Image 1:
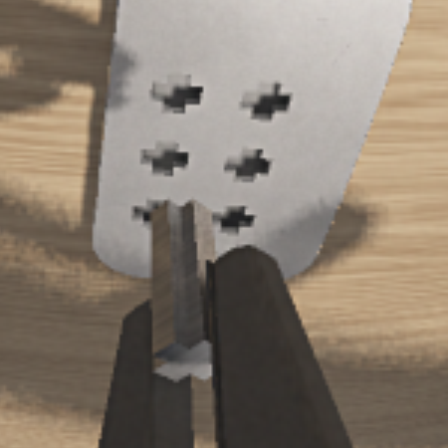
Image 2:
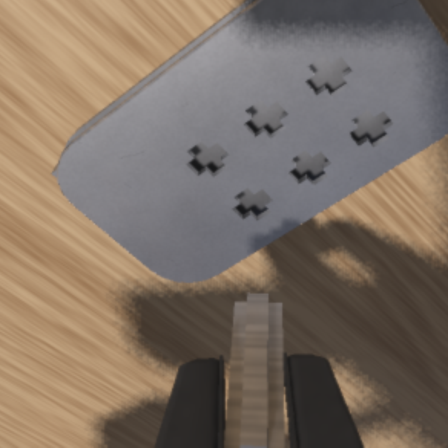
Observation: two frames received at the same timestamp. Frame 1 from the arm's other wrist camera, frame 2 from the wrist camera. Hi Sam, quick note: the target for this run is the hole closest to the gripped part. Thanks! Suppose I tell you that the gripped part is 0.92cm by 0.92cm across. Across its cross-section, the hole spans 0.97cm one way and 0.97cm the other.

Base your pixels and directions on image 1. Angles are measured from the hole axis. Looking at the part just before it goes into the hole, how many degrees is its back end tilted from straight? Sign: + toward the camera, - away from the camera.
+5°
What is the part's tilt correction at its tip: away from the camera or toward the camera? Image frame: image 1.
The tip needs 5° toward the camera.
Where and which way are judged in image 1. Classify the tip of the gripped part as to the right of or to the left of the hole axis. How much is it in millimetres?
Right, 0.2 mm
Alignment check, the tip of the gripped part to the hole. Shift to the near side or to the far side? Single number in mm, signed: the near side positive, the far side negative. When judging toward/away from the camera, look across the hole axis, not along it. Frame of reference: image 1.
0.1
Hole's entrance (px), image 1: (176, 93)
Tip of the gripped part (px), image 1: (181, 220)
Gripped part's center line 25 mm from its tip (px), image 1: (188, 347)
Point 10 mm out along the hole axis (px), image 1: (177, 127)
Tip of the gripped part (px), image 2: (258, 309)
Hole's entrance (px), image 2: (252, 204)
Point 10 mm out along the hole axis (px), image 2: (254, 232)
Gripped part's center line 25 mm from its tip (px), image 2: (254, 445)
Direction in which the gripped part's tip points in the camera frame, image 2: [0.05, -0.48, 0.87]
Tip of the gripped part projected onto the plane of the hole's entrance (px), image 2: (252, 204)
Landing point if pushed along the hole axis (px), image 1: (177, 93)
